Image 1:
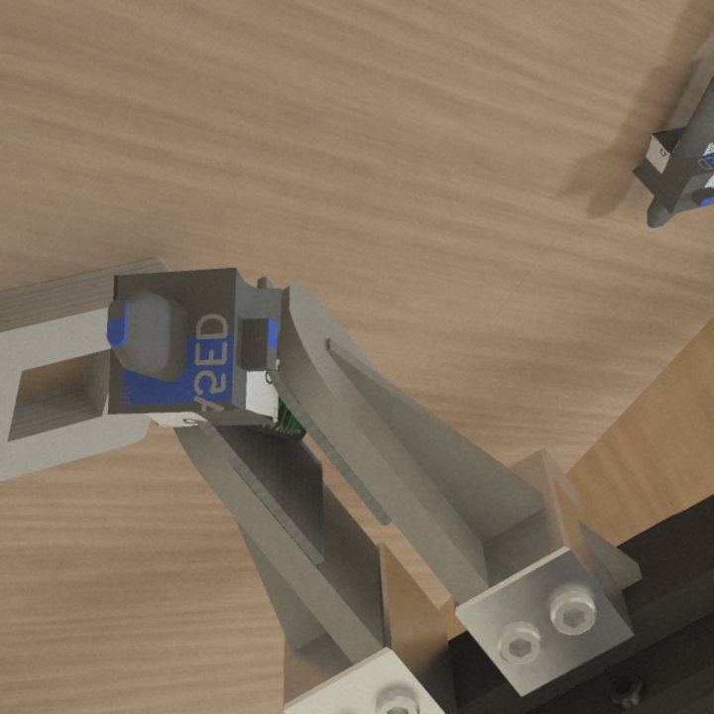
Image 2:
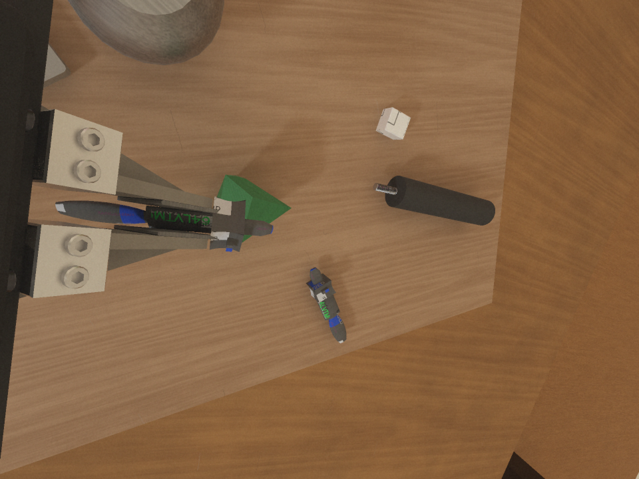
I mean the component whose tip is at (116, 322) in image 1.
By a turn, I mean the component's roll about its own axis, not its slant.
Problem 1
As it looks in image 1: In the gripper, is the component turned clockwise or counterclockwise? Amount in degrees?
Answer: Clockwise, 29°
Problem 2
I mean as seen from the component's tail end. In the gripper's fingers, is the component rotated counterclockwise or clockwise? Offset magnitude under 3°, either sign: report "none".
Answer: Counterclockwise
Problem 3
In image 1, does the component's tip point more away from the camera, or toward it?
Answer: Toward
